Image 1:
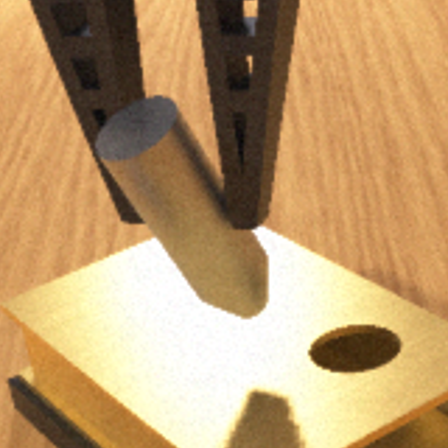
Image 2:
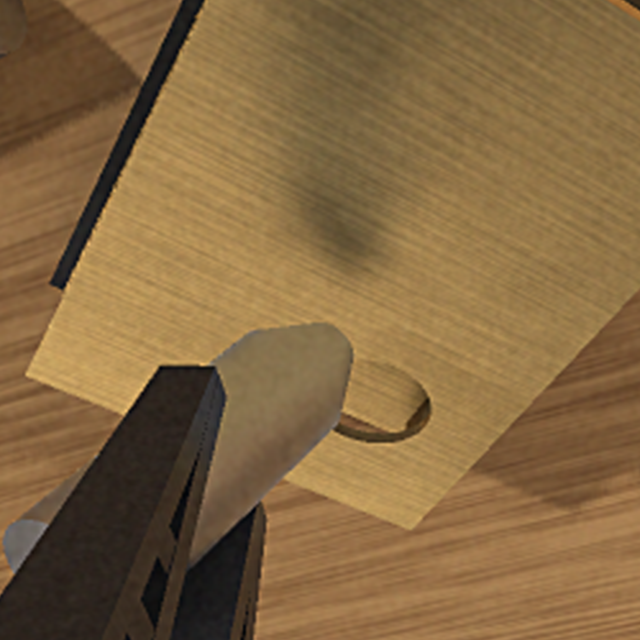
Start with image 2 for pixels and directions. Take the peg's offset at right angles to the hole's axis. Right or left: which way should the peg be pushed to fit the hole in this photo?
It should be pushed to the right.

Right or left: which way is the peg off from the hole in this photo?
It's off to the left.

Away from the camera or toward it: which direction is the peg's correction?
Away from the camera.

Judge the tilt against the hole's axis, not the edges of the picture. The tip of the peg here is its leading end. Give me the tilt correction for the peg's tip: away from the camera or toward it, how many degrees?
Toward the camera, 4°

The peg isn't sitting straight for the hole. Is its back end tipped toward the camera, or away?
Toward

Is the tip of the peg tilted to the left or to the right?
The tip is tilted to the right.

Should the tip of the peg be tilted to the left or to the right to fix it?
The tip should be tilted to the left.

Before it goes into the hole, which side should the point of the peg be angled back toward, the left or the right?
It should be angled back toward the left.
